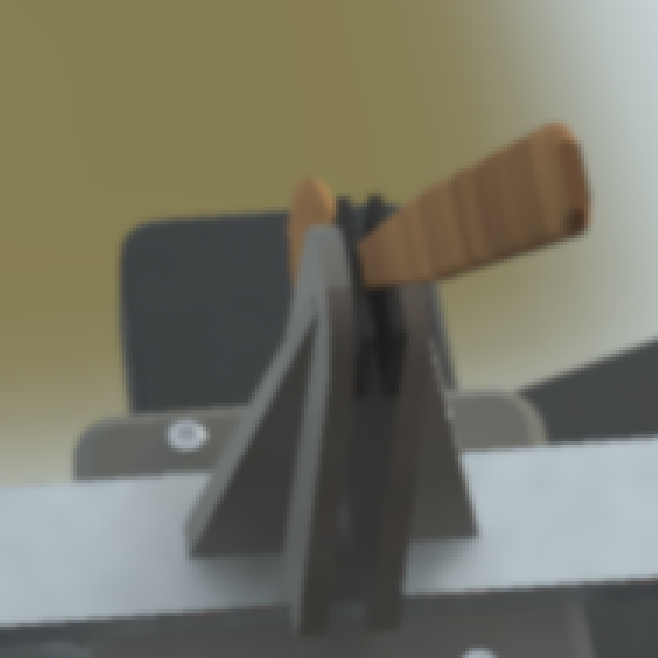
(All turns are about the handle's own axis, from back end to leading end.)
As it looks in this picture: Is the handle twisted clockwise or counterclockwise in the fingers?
counterclockwise
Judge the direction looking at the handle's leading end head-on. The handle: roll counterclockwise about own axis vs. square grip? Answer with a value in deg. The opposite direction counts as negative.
6
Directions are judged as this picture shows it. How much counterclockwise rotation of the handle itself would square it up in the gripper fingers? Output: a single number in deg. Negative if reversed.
-6
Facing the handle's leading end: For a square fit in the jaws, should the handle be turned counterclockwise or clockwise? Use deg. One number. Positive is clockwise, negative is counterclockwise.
6
